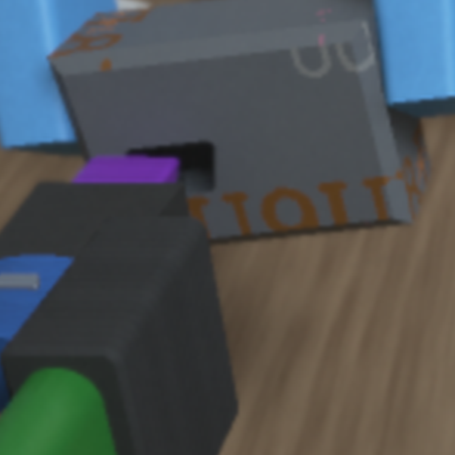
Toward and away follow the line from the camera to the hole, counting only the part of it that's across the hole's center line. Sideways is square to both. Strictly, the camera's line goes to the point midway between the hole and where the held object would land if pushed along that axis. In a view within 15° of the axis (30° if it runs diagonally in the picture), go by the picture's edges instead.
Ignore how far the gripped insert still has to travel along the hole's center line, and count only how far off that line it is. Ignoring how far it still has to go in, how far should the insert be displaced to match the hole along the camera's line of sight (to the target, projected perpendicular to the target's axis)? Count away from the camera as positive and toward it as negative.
-2.7 mm
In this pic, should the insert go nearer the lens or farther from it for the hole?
Nearer
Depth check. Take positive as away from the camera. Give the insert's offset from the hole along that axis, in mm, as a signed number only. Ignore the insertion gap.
+2.7
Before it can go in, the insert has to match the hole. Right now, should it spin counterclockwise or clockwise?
counterclockwise
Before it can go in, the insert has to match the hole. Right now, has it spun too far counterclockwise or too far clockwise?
clockwise
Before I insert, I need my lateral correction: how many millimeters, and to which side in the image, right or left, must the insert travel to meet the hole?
2.3 mm, right
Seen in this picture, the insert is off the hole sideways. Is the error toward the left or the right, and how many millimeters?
Toward the left, 2.3 mm
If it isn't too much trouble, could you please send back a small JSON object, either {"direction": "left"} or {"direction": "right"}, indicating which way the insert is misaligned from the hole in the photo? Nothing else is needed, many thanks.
{"direction": "left"}
